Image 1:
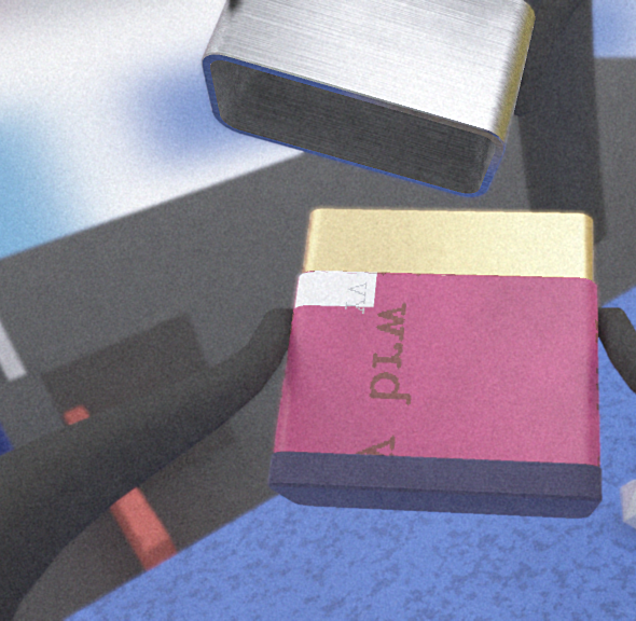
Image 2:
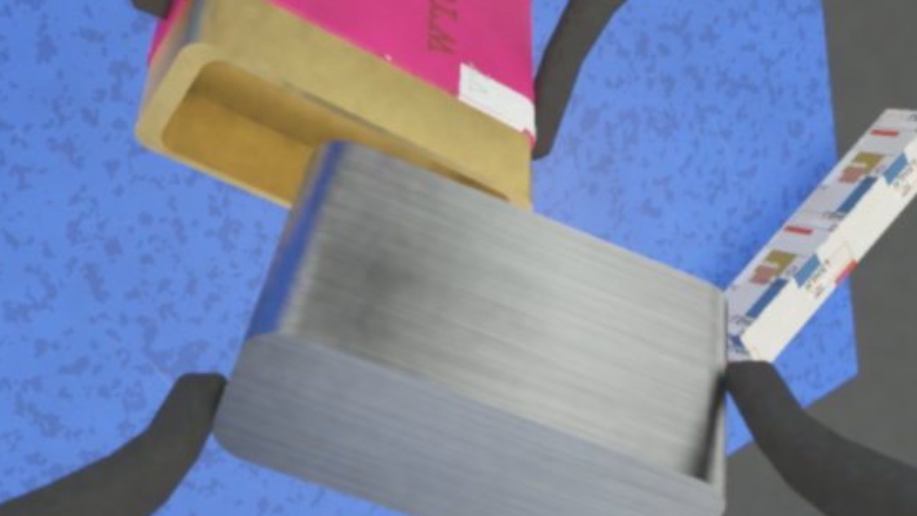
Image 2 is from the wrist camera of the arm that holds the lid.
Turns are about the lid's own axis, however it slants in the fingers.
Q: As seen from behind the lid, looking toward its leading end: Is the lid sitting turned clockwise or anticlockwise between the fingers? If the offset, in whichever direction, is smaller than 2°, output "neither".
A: clockwise
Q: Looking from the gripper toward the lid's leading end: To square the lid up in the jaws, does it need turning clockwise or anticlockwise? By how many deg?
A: 22° anticlockwise
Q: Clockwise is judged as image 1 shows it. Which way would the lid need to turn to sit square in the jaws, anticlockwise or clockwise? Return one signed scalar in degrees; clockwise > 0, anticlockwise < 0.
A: +22
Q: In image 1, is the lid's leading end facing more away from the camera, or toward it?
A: toward
